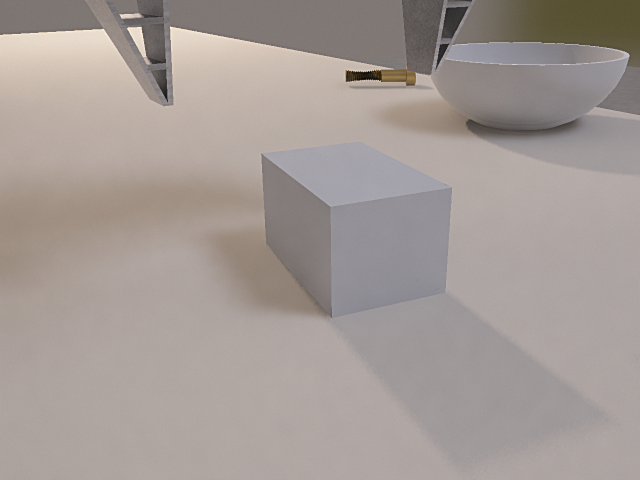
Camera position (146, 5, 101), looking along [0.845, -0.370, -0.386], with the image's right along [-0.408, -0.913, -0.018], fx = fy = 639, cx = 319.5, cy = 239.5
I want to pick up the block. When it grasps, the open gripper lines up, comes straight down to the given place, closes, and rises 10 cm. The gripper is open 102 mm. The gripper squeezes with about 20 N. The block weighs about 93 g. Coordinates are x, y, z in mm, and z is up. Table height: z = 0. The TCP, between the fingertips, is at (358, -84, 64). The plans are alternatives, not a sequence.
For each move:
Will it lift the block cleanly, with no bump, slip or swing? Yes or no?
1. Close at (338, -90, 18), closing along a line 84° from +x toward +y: Yes
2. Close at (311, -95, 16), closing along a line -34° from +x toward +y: No
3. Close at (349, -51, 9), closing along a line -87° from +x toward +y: No
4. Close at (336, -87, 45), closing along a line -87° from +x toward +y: No
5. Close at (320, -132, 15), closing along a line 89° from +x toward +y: No
